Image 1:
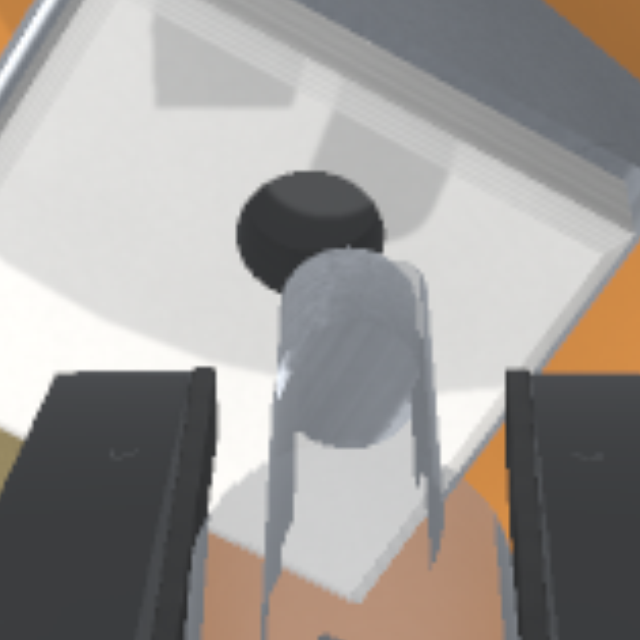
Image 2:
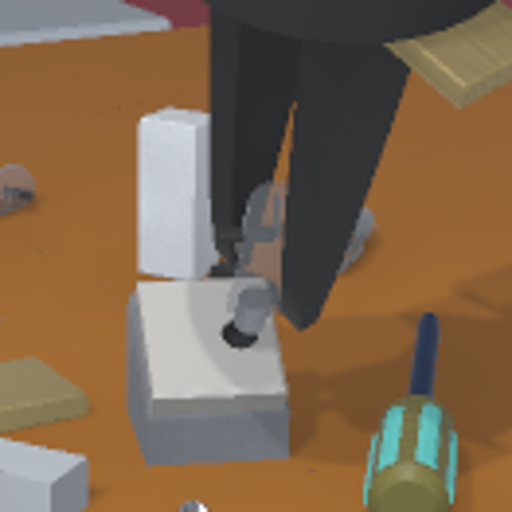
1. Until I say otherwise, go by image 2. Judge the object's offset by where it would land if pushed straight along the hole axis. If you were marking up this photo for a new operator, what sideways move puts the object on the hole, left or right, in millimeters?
Left, 1.8 mm

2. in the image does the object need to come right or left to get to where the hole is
left

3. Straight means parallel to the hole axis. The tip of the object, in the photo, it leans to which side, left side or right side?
left

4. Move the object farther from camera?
Yes

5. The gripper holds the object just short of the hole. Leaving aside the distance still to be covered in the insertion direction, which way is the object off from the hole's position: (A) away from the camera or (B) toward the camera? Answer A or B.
B

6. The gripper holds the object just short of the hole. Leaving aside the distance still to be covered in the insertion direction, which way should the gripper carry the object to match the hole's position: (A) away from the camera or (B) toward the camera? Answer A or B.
A
